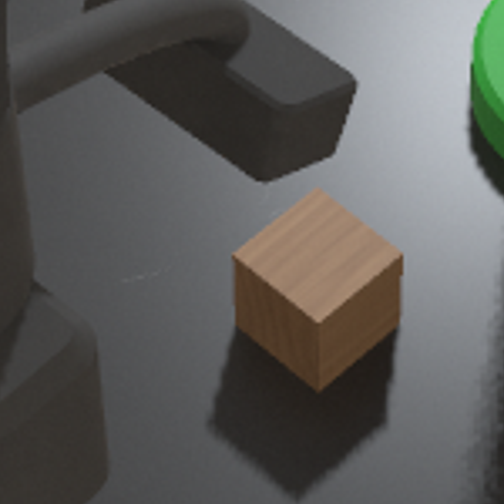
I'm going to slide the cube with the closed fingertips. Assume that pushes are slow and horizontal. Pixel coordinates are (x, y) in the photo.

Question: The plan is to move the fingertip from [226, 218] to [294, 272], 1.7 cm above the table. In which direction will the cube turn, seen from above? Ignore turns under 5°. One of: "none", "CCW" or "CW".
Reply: none
